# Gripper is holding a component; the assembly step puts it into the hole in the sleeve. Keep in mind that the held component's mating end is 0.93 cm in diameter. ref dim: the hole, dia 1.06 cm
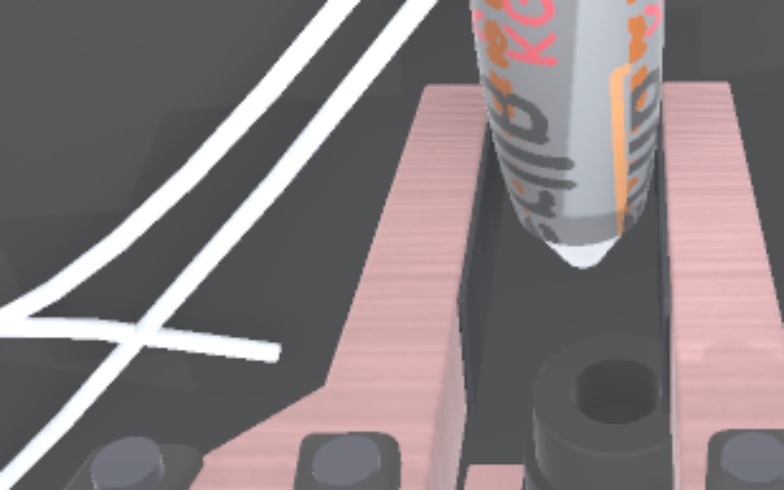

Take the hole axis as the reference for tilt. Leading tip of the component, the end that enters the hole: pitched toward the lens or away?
Away
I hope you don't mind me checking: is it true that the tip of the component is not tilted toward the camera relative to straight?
Yes
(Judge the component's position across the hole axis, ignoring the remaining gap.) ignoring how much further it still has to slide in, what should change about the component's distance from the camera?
make it farther
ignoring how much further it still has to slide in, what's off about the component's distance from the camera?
it's too close
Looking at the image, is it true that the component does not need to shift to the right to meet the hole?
No
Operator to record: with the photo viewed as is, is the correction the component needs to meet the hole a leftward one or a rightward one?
Rightward
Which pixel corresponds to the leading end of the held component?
[583, 254]
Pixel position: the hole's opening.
[616, 390]
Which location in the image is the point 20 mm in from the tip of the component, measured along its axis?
[574, 107]
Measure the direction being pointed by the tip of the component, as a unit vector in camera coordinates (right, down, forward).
[0.04, 0.84, 0.54]
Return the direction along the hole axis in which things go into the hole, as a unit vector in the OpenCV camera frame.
[0.01, 0.88, 0.47]
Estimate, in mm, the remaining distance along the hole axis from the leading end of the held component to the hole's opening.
21.9 mm
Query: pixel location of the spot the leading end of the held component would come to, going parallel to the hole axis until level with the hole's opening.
[588, 403]
